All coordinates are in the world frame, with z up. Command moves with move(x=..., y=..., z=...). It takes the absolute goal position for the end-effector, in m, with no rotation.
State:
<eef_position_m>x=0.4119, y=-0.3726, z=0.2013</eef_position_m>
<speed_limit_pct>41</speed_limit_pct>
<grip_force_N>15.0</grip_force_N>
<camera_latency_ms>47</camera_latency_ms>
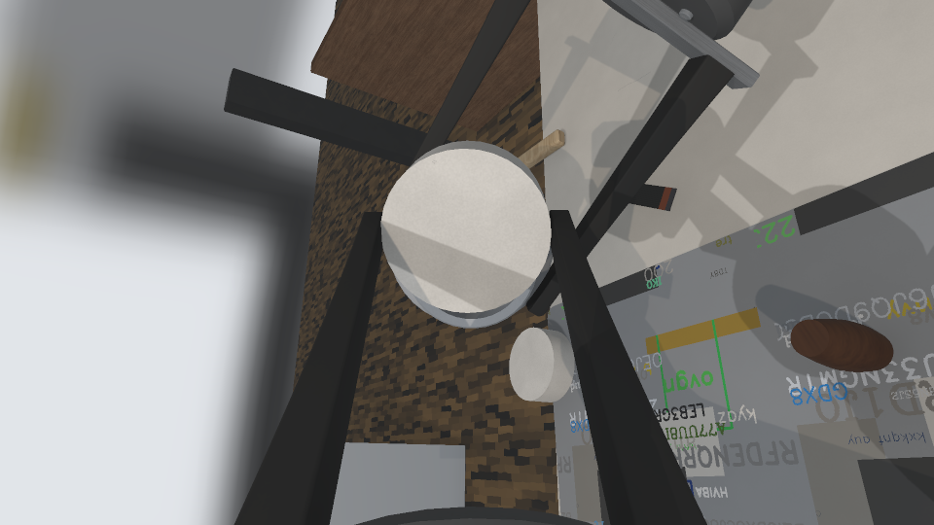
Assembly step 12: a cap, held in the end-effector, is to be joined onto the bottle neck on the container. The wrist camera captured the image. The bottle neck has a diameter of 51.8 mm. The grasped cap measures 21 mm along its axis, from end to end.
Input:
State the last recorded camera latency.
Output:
47 ms
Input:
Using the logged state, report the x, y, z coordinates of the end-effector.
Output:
x=0.4119, y=-0.3726, z=0.2013
